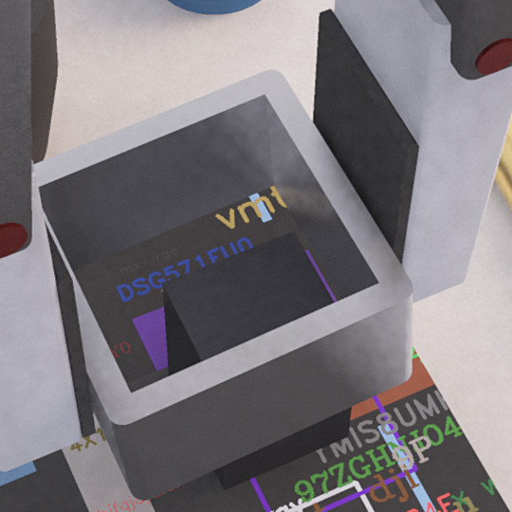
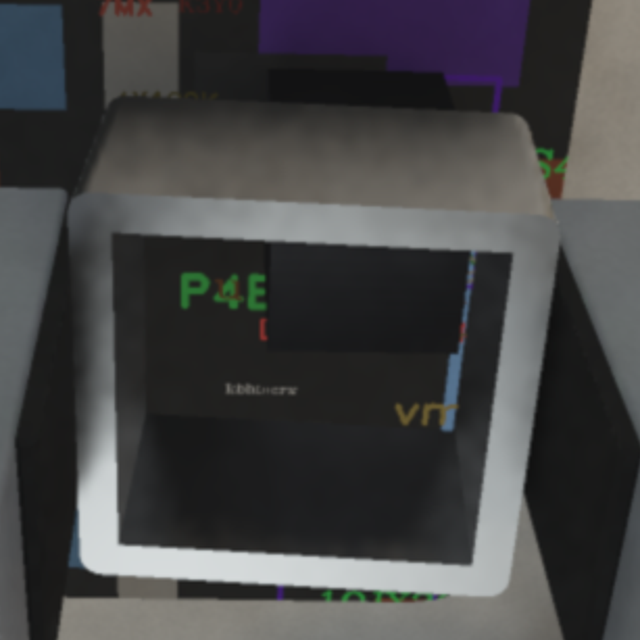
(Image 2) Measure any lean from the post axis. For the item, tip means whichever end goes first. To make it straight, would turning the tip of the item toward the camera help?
Yes
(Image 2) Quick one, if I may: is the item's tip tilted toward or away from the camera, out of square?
Away
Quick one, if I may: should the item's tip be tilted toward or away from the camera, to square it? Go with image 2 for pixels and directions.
Toward
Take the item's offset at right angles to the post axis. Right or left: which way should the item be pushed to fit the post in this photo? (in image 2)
It should be pushed to the right.
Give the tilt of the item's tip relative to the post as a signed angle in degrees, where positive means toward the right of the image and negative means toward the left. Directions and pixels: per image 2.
+3°
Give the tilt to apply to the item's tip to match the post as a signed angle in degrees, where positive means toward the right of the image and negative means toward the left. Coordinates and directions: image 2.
-3°
